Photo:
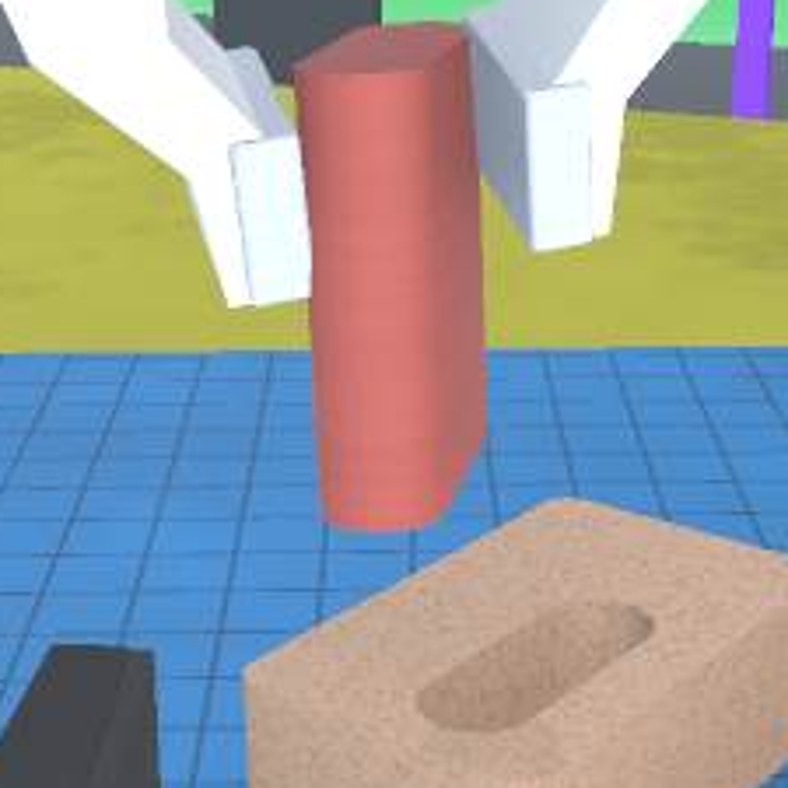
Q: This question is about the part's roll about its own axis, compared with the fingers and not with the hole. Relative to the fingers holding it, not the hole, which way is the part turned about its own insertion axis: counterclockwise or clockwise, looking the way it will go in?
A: Clockwise
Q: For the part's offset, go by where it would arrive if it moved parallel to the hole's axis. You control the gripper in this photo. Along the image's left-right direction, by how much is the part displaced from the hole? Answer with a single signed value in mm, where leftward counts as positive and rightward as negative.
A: +15.5 mm
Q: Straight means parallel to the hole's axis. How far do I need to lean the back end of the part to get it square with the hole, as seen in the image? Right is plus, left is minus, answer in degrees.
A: 2°
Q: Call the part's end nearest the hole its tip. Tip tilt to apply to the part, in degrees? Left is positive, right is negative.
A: +2°
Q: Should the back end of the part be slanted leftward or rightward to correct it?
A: It should be slanted rightward.
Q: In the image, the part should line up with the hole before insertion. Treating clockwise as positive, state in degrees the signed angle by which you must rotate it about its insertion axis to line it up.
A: +26°
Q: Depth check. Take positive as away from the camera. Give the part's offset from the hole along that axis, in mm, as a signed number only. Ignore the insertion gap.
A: +2.4
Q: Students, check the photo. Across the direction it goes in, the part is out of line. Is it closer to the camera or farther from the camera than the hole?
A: Farther
